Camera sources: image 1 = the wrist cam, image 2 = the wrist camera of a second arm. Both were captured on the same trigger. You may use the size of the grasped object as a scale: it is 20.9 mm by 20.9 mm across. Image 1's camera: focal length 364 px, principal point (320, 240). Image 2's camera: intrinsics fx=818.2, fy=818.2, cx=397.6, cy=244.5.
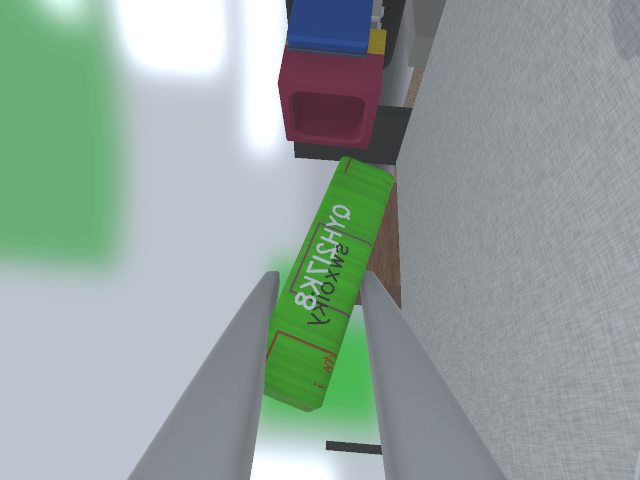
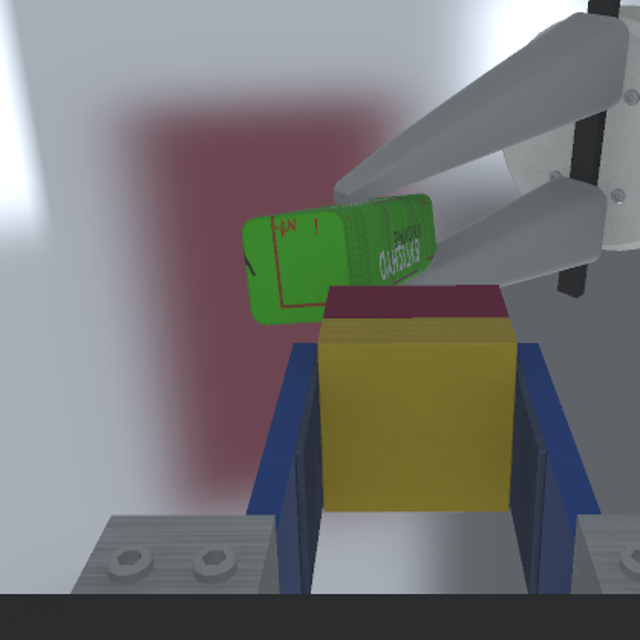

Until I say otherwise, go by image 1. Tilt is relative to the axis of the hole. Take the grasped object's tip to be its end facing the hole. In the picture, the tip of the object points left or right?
right

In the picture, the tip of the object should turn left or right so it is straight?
left

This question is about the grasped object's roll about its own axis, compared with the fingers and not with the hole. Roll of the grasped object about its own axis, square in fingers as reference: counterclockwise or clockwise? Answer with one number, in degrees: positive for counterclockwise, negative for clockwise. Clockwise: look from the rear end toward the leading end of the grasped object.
-12

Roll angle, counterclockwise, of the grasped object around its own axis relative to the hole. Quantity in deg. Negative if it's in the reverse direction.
-8

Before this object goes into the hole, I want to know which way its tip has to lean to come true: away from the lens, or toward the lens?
Toward the lens

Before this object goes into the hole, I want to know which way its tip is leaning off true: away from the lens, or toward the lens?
Away from the lens

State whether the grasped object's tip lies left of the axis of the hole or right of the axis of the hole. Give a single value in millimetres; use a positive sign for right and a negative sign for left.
15

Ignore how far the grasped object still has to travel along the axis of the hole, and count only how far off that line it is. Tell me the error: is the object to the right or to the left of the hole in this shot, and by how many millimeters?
To the right, 15 millimeters

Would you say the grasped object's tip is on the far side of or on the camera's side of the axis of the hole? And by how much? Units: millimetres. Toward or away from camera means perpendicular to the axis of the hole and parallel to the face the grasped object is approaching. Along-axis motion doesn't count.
far side, 23 mm

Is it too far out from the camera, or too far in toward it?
Too far out from the camera, 23 mm.
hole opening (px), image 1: (327, 120)
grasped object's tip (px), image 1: (361, 181)
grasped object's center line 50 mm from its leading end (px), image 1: (317, 296)
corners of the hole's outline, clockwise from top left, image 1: (290, 92), (367, 100), (359, 143), (295, 136)
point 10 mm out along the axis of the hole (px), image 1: (324, 146)
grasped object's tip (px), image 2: (295, 269)
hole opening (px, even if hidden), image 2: (413, 361)
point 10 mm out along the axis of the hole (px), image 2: (412, 338)
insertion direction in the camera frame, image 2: [0.00, 0.32, -0.95]
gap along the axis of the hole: 10 mm
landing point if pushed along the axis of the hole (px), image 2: (288, 288)
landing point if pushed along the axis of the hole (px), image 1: (364, 159)

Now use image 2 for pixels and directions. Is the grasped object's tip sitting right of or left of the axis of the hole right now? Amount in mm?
left, 24 mm

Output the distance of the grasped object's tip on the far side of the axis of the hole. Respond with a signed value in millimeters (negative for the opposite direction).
-12

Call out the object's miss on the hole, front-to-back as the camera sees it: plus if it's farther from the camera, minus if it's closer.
-12 mm
